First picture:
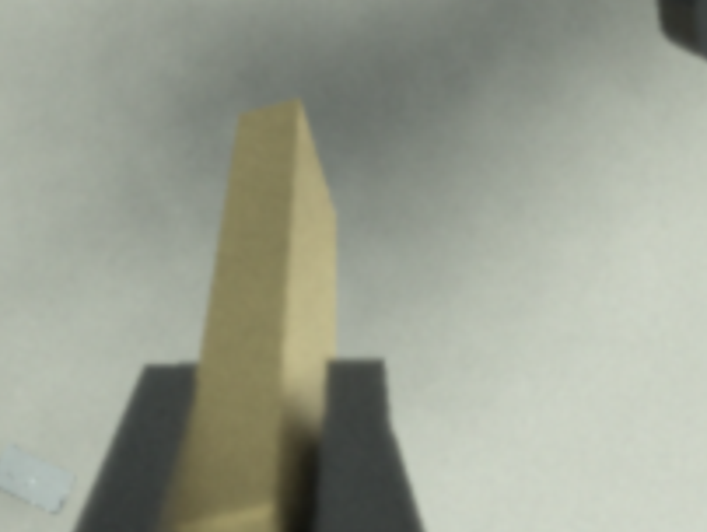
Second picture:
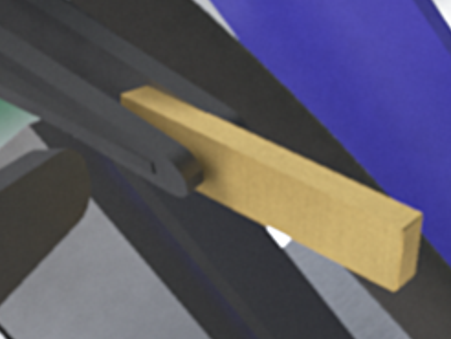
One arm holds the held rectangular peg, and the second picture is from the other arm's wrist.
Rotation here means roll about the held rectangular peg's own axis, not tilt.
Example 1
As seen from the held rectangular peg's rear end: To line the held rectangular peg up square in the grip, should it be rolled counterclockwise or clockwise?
clockwise
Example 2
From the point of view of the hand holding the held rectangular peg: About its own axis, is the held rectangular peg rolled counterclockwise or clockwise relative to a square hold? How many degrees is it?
counterclockwise, 14°
